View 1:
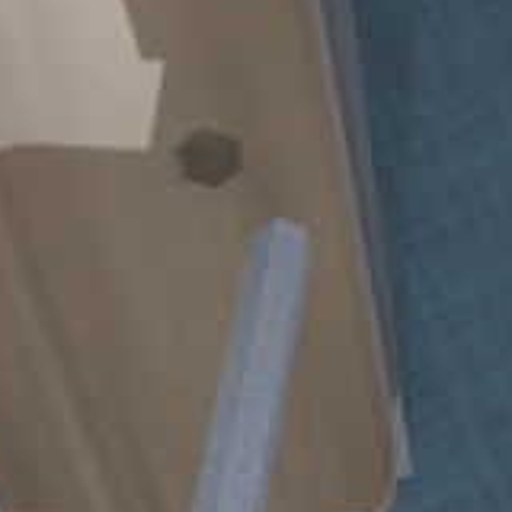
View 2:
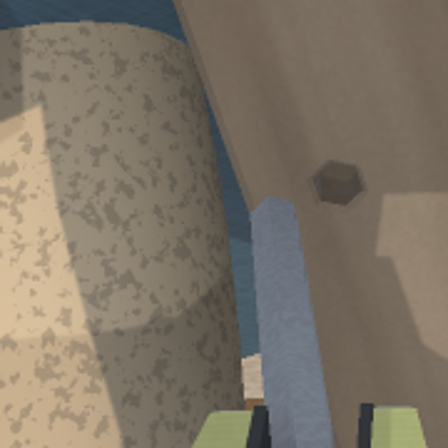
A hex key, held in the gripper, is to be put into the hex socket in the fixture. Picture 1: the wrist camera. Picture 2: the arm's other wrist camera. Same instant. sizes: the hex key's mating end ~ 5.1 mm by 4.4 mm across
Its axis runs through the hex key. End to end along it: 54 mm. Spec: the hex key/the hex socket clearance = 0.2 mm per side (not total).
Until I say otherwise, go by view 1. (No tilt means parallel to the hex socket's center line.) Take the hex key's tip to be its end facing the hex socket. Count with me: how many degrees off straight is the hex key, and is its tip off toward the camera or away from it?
6 degrees, toward the camera.

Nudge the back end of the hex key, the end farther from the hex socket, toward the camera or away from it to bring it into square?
Toward the camera

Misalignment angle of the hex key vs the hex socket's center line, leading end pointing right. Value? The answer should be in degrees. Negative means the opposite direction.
8

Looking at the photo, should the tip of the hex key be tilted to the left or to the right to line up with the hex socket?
To the left.

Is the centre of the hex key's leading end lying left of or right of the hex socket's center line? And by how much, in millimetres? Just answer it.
Right, 6.2 mm

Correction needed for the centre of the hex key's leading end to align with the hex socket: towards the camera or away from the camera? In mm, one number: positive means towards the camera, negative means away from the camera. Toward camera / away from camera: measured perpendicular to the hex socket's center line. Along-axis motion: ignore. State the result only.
1.6

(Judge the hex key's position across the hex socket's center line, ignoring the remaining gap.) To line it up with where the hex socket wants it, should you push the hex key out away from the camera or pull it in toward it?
Pull in

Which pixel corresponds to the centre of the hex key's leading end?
(282, 240)

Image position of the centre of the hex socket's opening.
(208, 163)

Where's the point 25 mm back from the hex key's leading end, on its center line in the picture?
(236, 469)

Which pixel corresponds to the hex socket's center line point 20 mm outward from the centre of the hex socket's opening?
(202, 308)

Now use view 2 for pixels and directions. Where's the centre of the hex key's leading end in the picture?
(274, 217)

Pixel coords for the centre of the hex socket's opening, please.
(337, 186)

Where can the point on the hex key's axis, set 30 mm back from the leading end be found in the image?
(292, 372)

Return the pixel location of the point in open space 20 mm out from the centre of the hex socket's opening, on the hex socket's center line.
(331, 291)

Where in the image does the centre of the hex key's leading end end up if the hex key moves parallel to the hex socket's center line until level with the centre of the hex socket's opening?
(280, 176)

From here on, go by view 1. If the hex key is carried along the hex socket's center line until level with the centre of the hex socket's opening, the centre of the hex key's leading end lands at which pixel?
(281, 180)

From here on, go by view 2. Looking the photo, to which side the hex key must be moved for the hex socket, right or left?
Right

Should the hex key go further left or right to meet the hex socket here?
right
